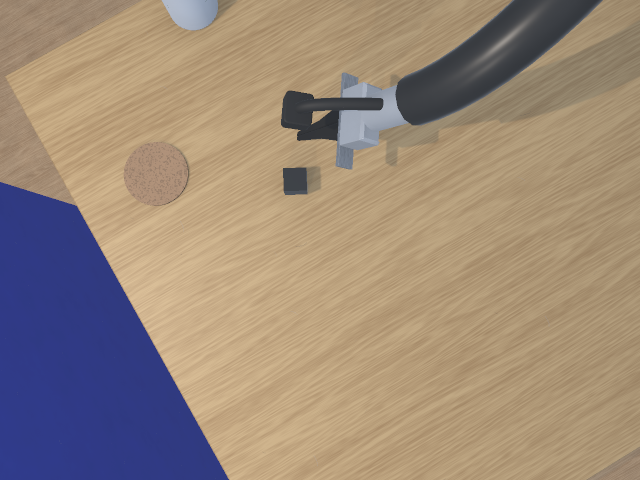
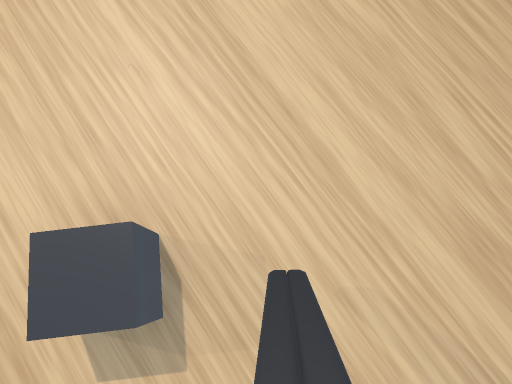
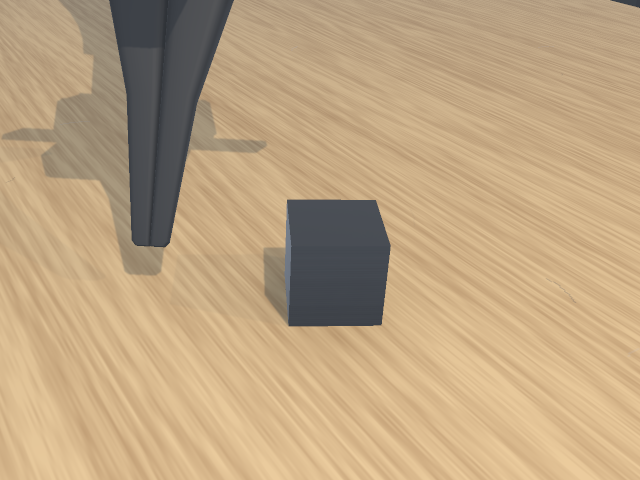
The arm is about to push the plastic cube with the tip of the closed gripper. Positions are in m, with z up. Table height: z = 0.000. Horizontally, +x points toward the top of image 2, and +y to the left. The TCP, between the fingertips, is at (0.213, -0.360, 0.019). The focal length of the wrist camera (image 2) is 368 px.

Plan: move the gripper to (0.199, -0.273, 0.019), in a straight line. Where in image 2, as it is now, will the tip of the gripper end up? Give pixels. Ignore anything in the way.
(31, 315)

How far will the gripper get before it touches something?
About 0.040 m
